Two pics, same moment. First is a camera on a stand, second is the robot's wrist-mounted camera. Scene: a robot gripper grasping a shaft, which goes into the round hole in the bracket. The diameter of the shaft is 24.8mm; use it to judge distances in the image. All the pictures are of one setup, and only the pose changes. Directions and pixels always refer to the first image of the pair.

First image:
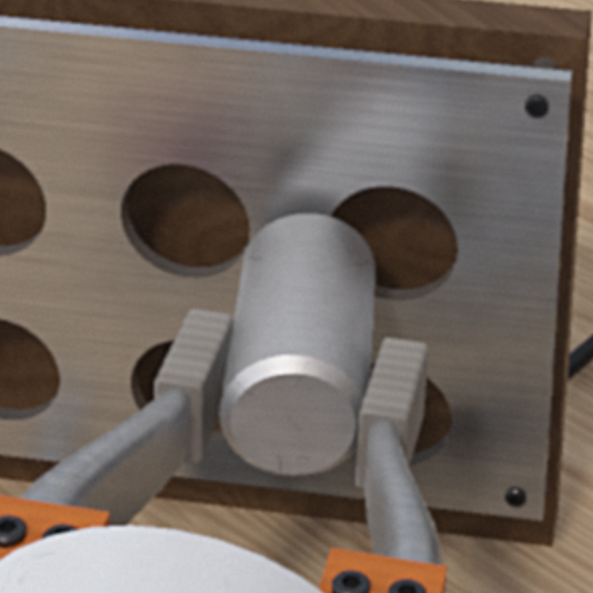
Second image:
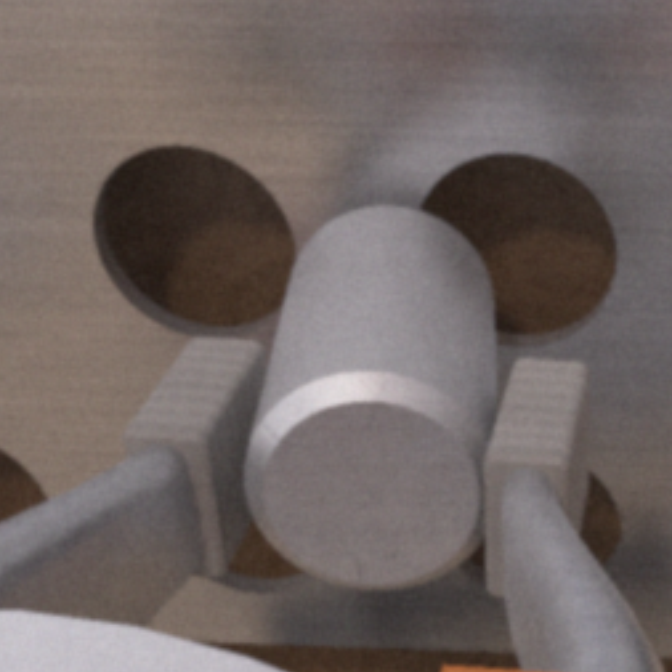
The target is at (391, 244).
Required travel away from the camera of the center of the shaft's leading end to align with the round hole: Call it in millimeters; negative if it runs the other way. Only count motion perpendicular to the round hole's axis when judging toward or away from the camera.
-9.5
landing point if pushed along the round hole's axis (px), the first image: (311, 259)

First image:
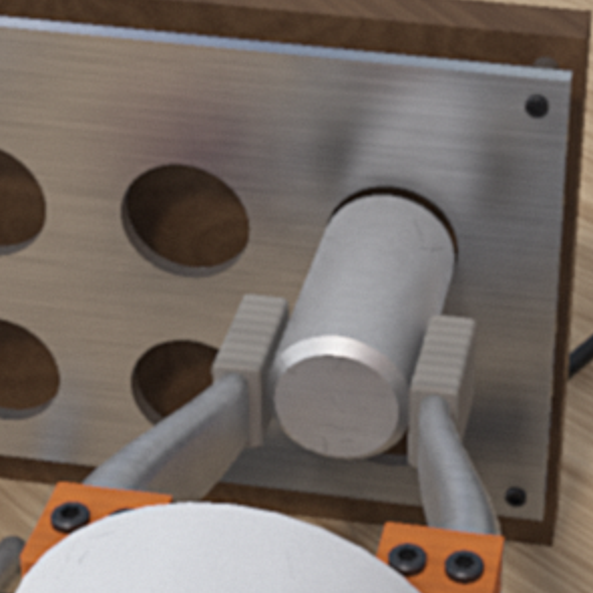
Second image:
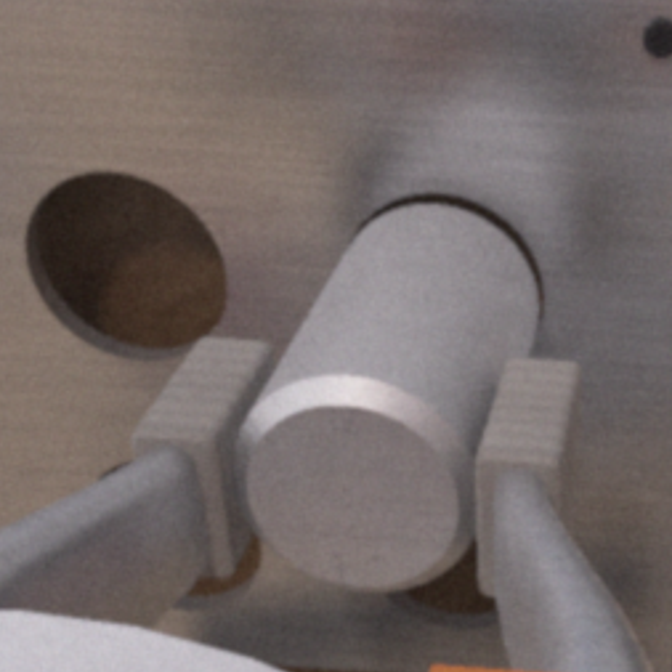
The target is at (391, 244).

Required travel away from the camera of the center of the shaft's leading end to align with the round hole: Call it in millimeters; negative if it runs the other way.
0.0
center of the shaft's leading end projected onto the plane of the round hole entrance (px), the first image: (391, 244)

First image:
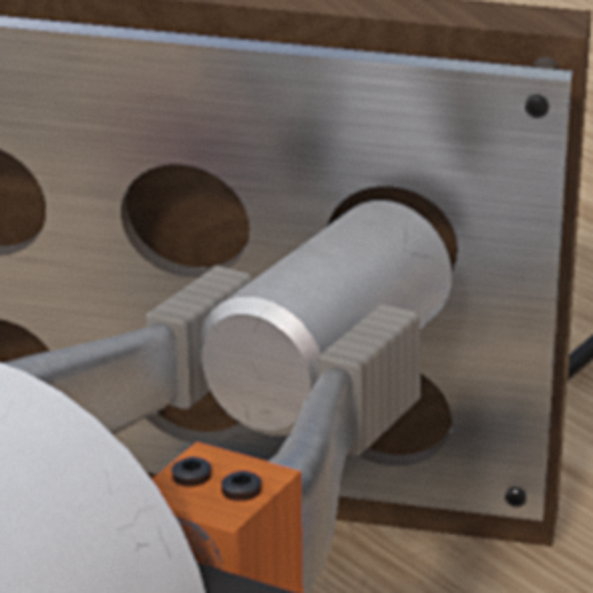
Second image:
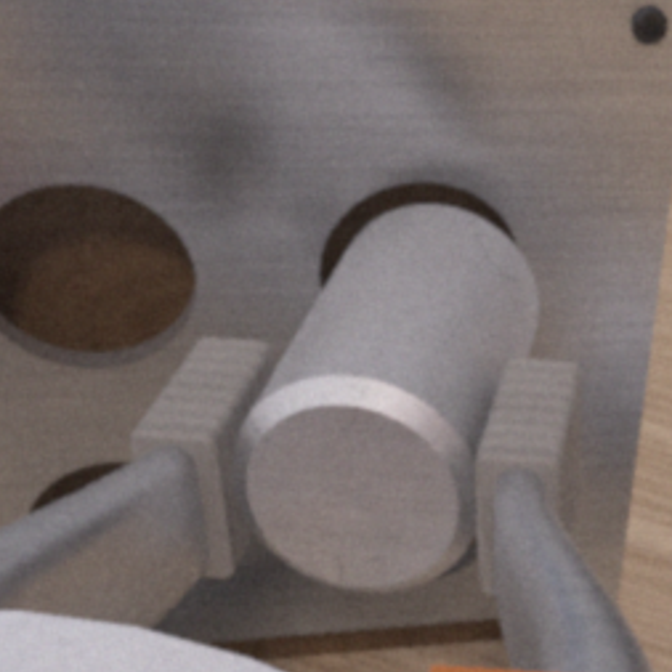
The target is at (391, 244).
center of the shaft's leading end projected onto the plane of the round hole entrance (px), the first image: (401, 245)

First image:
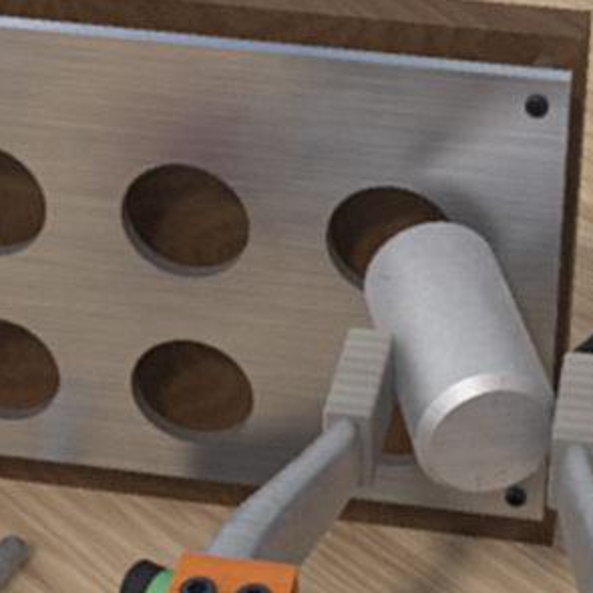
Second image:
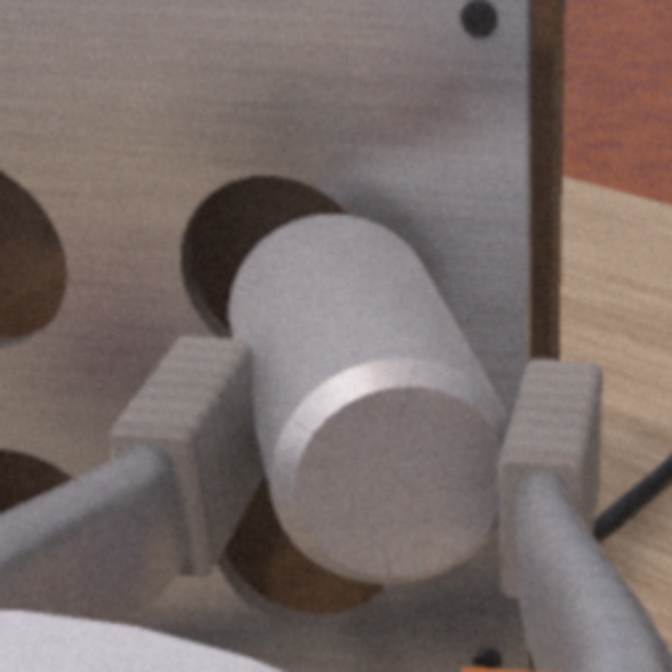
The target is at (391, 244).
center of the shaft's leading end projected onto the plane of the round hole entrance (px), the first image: (433, 256)

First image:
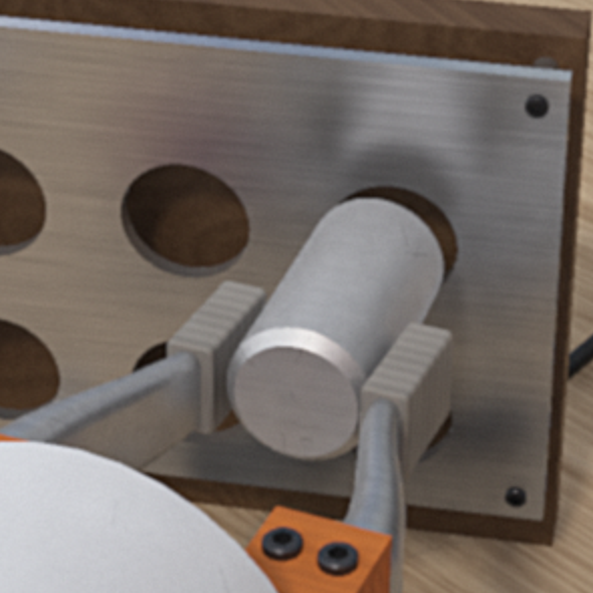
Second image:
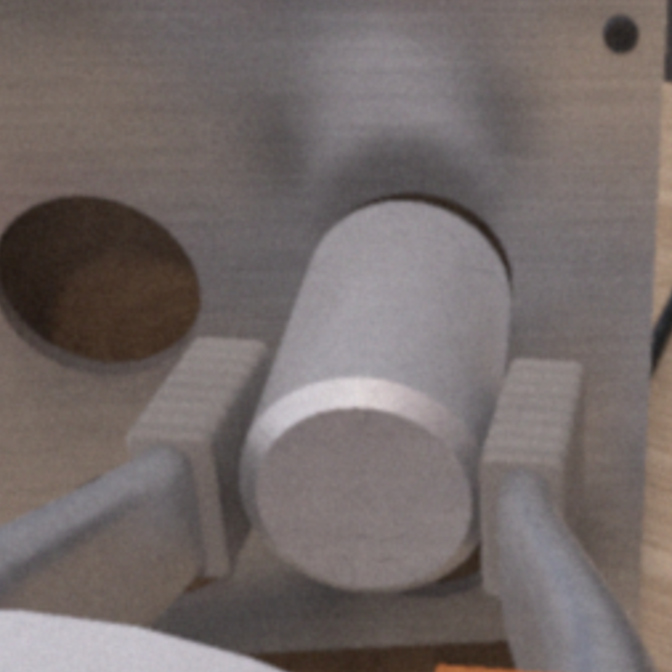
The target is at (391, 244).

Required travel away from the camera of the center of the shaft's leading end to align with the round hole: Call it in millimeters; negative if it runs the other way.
3.5
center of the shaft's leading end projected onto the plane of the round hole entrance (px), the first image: (389, 226)

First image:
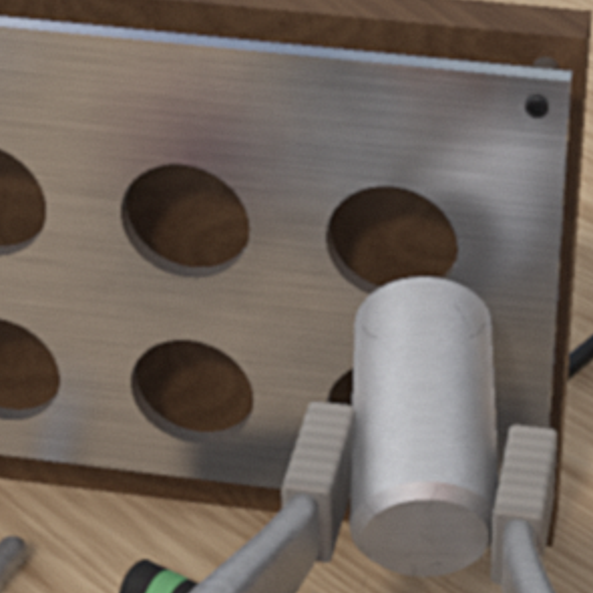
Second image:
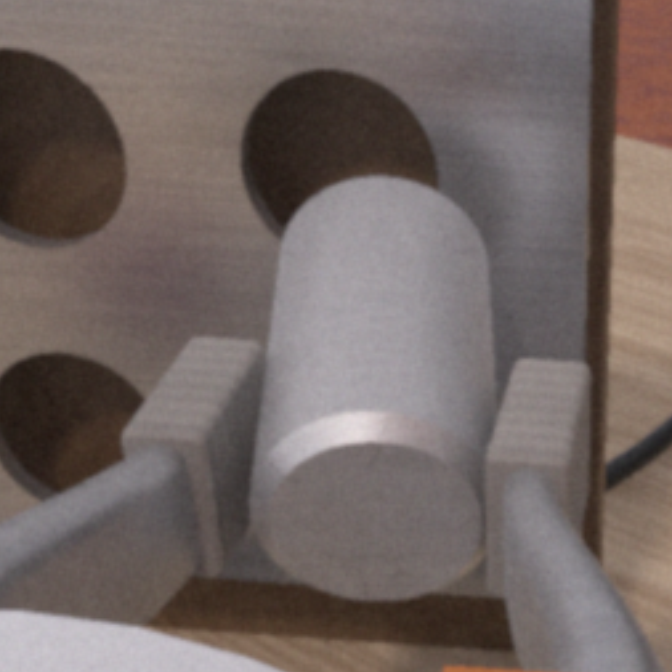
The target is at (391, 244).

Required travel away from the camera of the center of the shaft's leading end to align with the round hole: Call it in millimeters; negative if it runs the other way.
-4.9
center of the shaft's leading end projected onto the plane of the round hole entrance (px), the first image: (433, 280)
